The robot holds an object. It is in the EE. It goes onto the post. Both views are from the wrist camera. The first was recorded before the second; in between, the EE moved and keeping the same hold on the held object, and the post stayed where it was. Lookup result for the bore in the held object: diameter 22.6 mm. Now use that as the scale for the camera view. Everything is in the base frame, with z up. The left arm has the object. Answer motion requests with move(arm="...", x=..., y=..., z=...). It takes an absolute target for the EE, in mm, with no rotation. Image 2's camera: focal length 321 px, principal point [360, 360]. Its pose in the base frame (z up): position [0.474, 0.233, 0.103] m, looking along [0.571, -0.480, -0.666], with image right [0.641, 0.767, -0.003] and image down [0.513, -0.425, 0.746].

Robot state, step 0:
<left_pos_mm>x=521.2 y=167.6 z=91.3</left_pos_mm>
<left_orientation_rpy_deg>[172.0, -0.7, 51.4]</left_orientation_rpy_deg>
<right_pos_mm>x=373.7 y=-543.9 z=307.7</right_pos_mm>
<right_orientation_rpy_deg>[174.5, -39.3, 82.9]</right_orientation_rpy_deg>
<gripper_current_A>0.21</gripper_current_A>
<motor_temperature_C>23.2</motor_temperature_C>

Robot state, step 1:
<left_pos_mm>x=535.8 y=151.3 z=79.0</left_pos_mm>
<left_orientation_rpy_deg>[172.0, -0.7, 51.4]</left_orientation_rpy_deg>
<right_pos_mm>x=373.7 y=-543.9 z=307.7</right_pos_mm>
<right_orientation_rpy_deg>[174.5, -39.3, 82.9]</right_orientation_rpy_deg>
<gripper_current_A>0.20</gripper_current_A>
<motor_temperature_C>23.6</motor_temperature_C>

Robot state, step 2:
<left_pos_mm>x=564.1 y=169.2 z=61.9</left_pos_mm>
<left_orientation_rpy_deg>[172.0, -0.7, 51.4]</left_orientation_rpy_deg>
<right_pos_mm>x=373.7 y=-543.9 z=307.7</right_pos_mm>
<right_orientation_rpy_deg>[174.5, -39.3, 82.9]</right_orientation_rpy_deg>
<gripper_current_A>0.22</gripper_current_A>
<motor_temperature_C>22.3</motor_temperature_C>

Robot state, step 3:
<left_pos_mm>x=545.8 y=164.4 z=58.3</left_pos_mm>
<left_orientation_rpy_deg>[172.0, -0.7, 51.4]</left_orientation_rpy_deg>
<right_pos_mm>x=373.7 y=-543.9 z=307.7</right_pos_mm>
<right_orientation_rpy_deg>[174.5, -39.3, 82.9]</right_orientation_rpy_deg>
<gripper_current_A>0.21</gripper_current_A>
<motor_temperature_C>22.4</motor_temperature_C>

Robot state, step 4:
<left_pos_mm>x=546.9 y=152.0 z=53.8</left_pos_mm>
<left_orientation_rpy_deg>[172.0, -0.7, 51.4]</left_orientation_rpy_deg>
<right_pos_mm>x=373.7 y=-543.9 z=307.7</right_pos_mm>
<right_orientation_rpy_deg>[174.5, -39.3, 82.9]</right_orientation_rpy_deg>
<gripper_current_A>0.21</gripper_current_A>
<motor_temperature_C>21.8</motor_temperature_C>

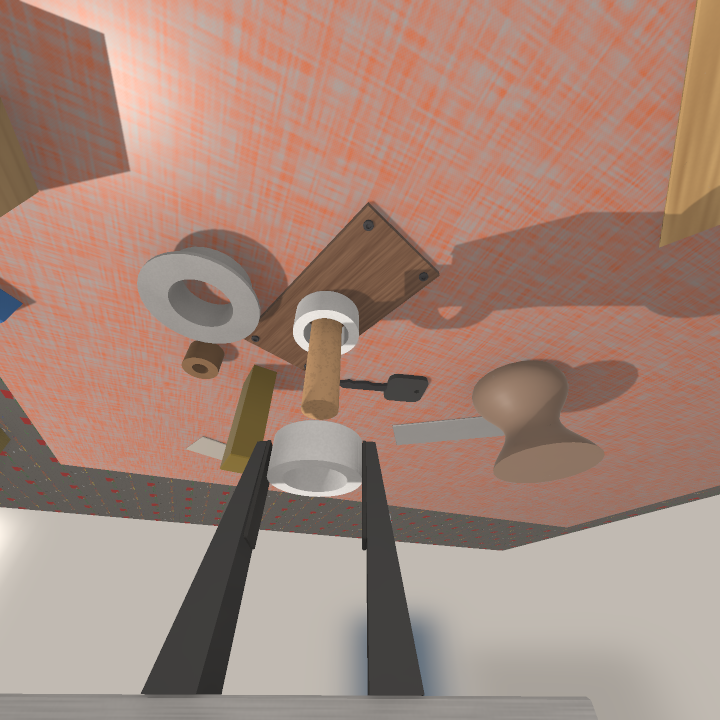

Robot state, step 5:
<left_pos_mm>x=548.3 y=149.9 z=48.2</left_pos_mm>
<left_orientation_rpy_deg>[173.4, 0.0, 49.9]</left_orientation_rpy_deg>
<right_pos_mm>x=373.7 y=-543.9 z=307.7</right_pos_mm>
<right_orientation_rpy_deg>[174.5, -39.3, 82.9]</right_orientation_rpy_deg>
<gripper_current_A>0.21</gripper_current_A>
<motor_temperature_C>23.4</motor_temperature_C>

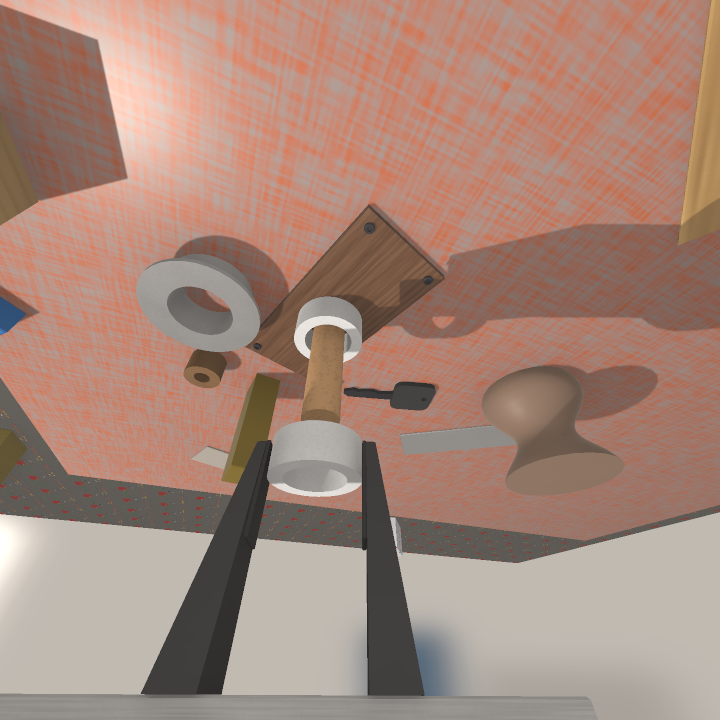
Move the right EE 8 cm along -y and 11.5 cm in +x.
move(arm="right", x=488.7, y=-623.9, z=307.7)
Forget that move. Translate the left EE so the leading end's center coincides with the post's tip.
move(arm="left", x=547.7, y=150.4, z=38.9)
